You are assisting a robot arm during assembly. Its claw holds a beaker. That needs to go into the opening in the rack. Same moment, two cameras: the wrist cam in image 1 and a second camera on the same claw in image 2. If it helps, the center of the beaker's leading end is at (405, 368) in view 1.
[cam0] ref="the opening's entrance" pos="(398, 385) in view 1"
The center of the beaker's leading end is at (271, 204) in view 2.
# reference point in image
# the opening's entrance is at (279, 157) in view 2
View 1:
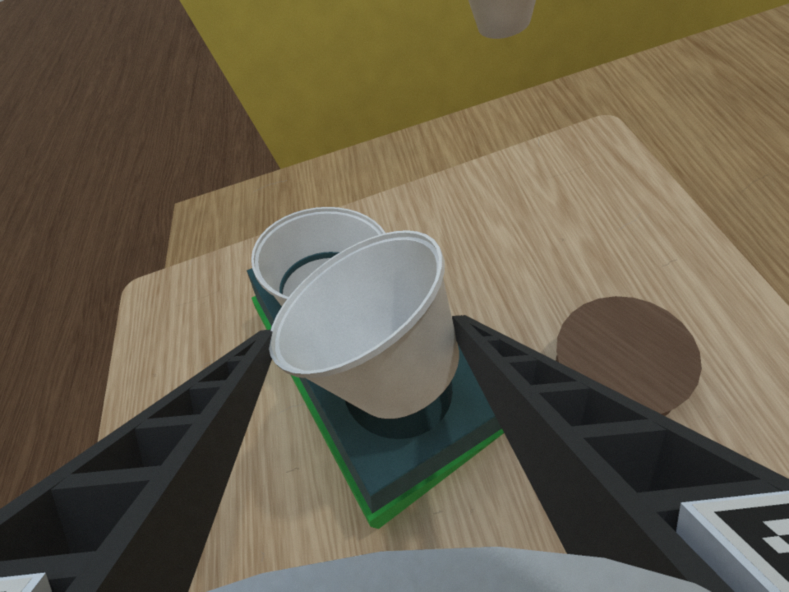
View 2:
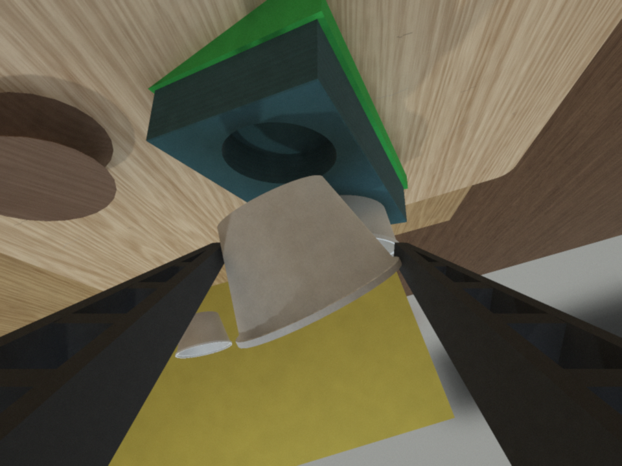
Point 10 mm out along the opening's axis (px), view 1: (398, 373)
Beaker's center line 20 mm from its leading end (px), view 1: (379, 332)
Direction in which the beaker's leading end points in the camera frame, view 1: [0.46, 0.71, 0.54]
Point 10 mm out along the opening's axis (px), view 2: (279, 180)
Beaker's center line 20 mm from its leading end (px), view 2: (296, 253)
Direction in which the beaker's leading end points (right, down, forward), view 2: [-0.45, -0.89, 0.06]
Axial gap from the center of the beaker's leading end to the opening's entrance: 22 mm
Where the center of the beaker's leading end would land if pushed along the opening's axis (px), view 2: (273, 150)
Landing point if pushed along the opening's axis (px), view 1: (404, 397)

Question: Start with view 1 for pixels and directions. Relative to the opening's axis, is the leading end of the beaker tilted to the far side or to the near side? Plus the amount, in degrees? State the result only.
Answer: 10° to the near side

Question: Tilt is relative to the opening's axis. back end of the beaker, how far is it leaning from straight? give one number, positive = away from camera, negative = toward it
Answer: +10°

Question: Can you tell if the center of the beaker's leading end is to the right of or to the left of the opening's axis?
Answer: Right

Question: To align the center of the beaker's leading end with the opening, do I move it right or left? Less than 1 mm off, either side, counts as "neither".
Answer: Left

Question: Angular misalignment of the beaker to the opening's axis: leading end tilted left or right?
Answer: Right

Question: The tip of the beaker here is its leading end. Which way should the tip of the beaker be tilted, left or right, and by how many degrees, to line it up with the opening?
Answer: Left, 29 degrees

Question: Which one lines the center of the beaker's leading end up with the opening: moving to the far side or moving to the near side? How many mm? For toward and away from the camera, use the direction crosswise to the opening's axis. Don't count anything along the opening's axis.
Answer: 5 mm to the far side

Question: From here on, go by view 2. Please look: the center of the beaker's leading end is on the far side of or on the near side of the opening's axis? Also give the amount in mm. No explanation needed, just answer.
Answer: 5 mm to the near side

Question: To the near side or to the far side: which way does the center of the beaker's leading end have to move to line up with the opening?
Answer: Far side
